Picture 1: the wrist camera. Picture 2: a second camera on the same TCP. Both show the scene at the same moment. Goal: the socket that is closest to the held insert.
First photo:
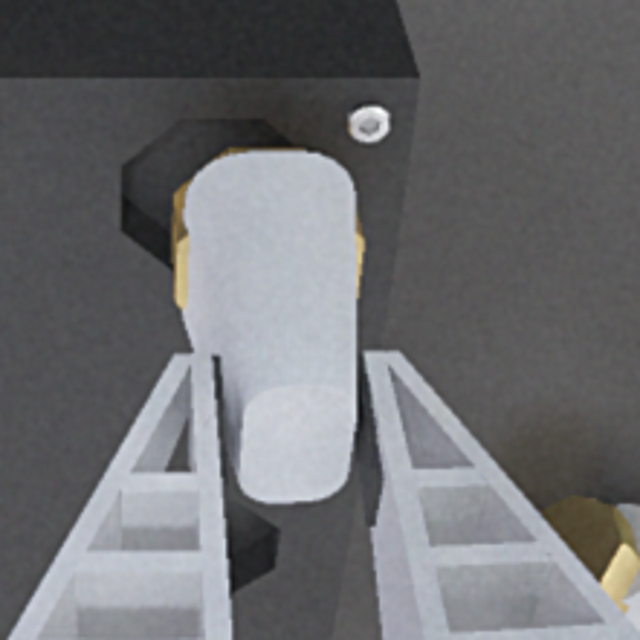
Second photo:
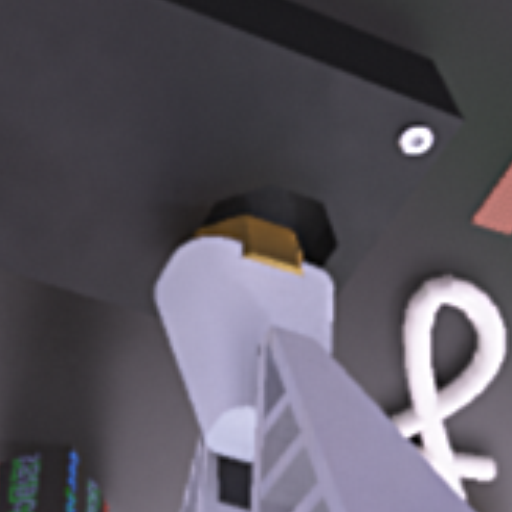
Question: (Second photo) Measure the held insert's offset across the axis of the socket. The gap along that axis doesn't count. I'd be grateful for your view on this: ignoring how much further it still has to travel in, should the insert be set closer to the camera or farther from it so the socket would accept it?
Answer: closer
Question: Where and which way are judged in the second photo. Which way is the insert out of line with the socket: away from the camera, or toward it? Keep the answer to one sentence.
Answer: It is out of line away from the camera.
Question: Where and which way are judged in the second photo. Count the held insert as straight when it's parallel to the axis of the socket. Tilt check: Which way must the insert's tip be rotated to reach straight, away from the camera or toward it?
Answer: The tip must be rotated 2° away from the camera.
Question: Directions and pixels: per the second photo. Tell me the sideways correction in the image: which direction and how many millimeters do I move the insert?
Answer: Right, 4.6 mm
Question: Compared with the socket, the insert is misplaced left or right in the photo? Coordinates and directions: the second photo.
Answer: Left
